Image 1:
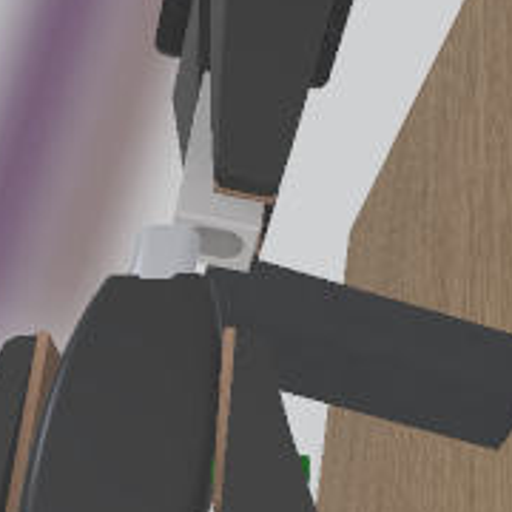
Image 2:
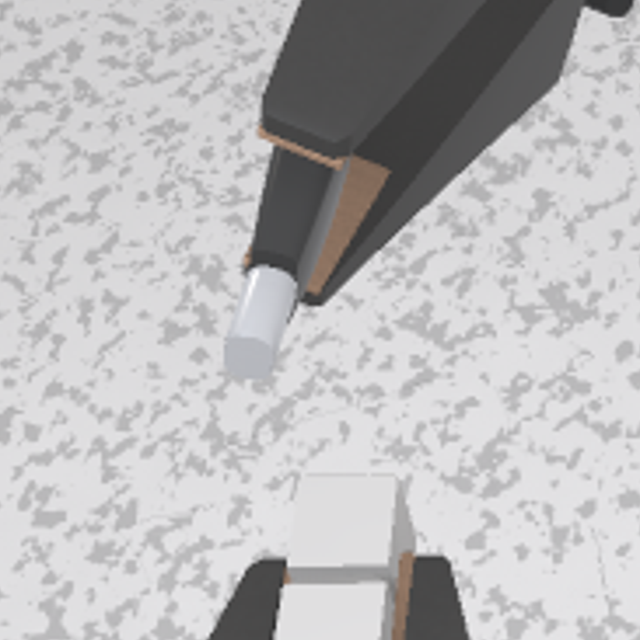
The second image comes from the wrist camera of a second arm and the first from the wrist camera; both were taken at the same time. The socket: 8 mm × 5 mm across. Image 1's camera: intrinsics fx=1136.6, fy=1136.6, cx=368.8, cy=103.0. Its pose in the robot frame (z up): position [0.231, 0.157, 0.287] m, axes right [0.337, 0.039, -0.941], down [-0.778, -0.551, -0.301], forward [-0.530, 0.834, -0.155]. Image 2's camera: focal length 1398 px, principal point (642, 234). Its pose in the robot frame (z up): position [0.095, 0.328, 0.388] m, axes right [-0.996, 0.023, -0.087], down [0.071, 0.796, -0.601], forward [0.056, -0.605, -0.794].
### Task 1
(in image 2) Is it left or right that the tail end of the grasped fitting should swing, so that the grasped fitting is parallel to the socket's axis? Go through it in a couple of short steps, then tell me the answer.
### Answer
Tip at (248, 358)
20 mm back along its center line: (300, 194)
If it were straight, that would be at (281, 194)
The difference has a component of 19.3 px right
At about 10.35 px/mm, that's 19.3 / 10.35 = 1.9 mm
Its tail end leans asin(1.9 / 20) = 5° that way, so its tip points left
Answer: Left
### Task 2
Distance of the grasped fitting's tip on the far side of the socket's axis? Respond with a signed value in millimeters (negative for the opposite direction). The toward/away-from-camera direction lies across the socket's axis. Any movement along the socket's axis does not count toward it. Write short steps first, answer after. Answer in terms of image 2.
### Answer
Image 2: tip at (248, 358), socket at (361, 504)
Image 1: tip at (169, 236), socket at (212, 244)
Let g be the gap along the axis, d the offset away from image 2's camera, and s the offset to the right in image 2
s ≈ -11.8 mm
In image 2 it looks 12.1 mm out along the axis: 0.88 g - 0.48 d - 0.03 s = 12.1
In image 1 it looks -5.2 mm across the axis (right is positive): 0.98 d + 0.2 s = -5.2
Solving: g = 11.8 mm, d = -2.9 mm
Answer: -2.9
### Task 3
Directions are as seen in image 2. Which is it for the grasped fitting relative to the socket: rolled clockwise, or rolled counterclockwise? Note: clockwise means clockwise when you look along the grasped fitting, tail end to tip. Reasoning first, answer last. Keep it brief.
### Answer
Across its tip, its midline runs from (223, 352) to (273, 363)
Matched to the socket, that would run from (223, 357) to (272, 359)
So it's rolled about 17° counterclockwise
Answer: Counterclockwise
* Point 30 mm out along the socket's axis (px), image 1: (185, 422)
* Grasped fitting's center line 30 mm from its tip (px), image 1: (125, 457)
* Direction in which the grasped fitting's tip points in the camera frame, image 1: [0.01, -0.64, 0.77]
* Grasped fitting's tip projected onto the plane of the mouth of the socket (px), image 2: (225, 472)
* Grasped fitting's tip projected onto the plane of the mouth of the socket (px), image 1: (182, 175)
